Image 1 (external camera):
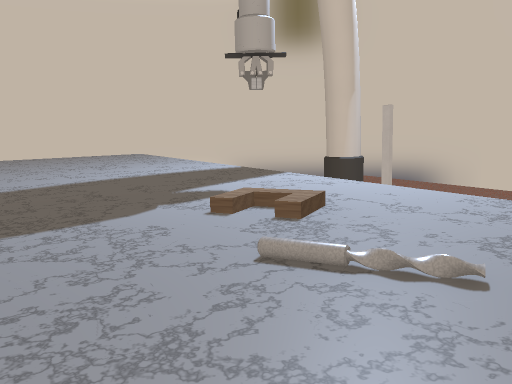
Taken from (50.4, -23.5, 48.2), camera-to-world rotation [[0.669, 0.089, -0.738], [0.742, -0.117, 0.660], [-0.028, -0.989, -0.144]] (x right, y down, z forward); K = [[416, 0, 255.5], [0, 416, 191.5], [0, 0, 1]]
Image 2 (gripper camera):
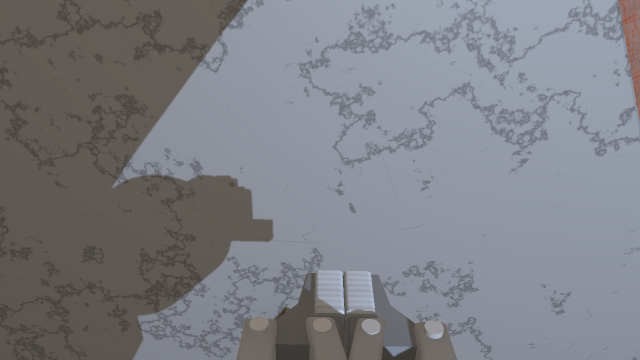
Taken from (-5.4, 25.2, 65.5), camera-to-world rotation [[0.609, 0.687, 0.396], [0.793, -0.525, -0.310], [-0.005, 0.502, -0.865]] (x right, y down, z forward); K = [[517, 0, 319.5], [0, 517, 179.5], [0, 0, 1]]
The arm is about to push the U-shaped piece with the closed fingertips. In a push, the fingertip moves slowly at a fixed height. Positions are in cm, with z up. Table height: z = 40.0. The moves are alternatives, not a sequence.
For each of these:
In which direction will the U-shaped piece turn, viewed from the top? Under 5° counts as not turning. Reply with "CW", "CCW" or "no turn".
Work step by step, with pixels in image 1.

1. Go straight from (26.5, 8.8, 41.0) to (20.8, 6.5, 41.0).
Center of mass: (271, 200)
Path: (341, 204) to (282, 201)
Looking along the push, its line passes 1.4 cm left of the center of mass.
Pushing on the left turns it clockwise.
Answer: CW

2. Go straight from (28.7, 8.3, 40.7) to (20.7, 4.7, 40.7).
Center of mass: (271, 200)
Path: (358, 211) to (268, 207)
Looking along the push, its line passes 3.2 cm left of the center of mass.
Pushing on the left turns it clockwise.
Answer: CW

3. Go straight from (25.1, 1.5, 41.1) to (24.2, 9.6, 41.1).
Center of mass: (271, 200)
Path: (277, 213) to (327, 200)
Looking along the push, its line passes 5.9 cm right of the center of mass.
Pushing on the right turns it counterclockwise.
Answer: CCW

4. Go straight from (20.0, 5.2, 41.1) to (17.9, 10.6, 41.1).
Center of mass: (271, 200)
Path: (267, 202) to (289, 193)
Looking along the push, its line passes 0.7 cm right of the center of mass.
Pushing on the right turns it counterclockwise.
Answer: CCW

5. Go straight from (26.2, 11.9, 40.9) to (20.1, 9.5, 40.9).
Center of mass: (271, 200)
Path: (357, 200) to (296, 197)
Looking along the push, its line passes 1.6 cm right of the center of mass.
Pushing on the right turns it counterclockwise.
Answer: CCW

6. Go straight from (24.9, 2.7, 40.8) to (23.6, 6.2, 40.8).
Center of mass: (271, 200)
Path: (285, 214) to (300, 206)
Looking along the push, its line passes 4.4 cm right of the center of mass.
Pushing on the right turns it counterclockwise.
Answer: CCW
